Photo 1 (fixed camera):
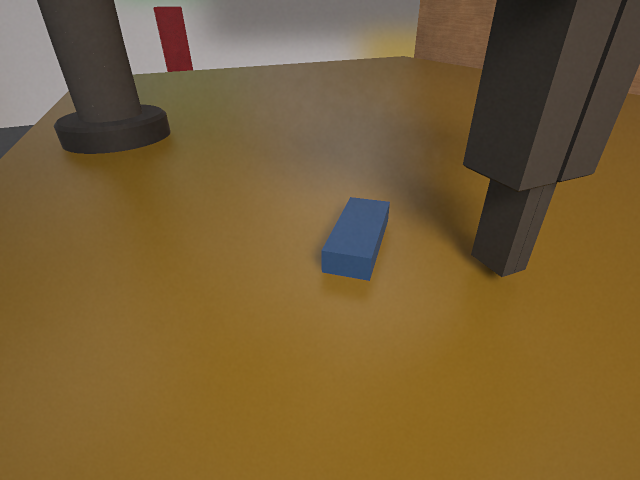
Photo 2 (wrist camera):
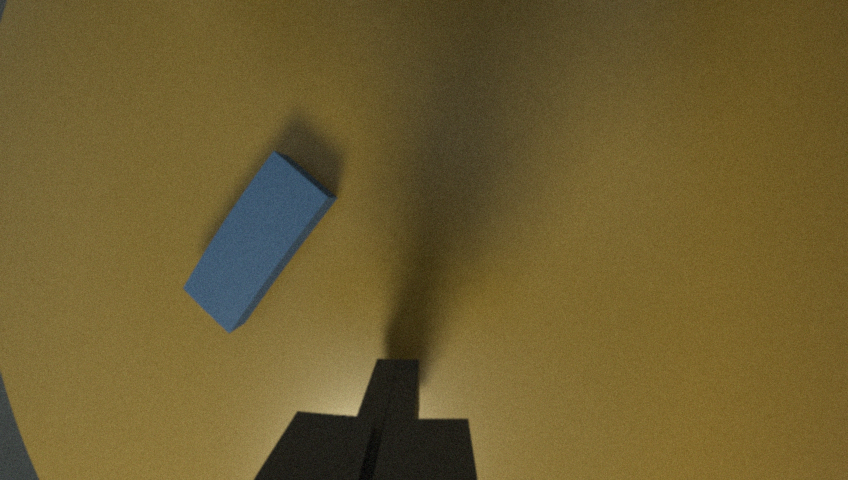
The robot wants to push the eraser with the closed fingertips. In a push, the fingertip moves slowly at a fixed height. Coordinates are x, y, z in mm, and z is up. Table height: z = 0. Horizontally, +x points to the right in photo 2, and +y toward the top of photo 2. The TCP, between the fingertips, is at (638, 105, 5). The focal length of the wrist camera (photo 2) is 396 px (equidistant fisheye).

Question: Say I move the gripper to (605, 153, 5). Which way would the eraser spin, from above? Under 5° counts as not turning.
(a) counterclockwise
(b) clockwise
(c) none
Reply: a

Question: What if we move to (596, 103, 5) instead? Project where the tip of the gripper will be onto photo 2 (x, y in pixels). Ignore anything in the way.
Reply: (270, 383)
